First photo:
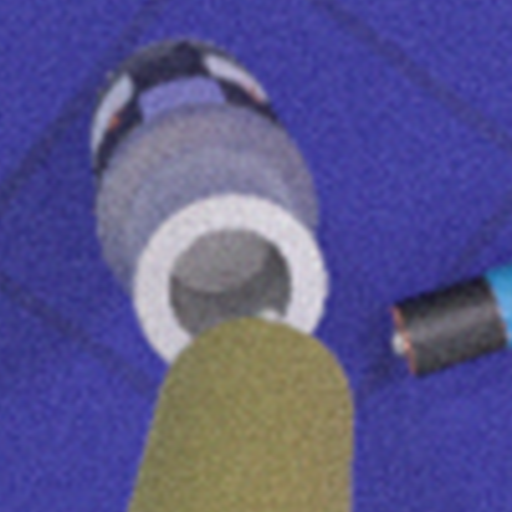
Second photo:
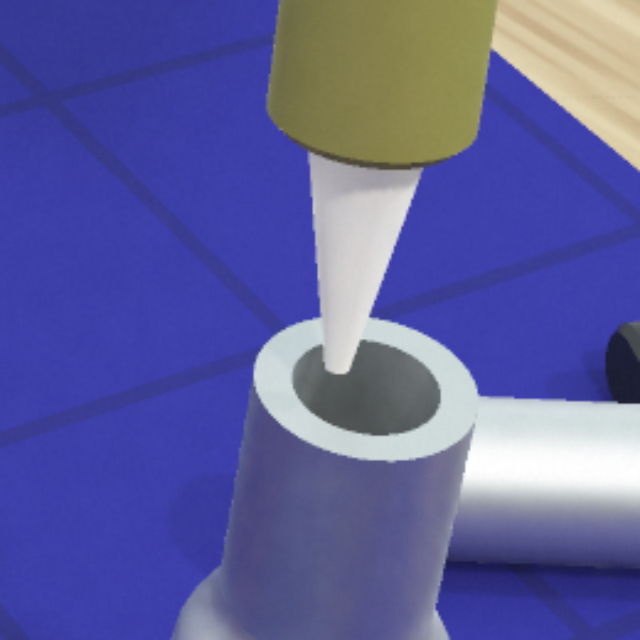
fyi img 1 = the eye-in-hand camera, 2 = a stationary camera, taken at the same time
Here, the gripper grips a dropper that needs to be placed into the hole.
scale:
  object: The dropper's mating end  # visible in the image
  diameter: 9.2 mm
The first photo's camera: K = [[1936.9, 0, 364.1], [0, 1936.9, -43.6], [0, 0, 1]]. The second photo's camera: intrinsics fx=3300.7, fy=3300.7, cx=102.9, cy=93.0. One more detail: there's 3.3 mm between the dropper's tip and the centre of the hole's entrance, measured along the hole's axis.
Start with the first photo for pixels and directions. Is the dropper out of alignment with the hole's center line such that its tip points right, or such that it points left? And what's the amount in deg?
Right, 9°

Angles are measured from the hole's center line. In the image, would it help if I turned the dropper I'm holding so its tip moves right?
No

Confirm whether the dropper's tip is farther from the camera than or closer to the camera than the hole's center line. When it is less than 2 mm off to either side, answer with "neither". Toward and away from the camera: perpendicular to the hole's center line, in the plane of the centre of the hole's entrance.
Farther

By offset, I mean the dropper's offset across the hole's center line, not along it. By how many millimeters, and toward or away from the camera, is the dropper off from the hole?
3 mm away from the camera.

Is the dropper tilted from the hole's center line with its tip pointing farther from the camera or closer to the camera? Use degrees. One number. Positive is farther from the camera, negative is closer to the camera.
-1
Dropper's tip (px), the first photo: [268, 318]
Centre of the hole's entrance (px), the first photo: [230, 288]
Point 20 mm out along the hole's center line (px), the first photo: [251, 355]
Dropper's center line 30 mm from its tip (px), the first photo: [248, 460]
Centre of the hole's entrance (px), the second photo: [366, 386]
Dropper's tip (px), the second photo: [336, 367]
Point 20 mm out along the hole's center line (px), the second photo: [407, 171]
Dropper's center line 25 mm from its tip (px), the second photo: [379, 61]
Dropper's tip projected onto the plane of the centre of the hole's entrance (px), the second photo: [330, 402]
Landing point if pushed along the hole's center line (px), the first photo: [264, 308]
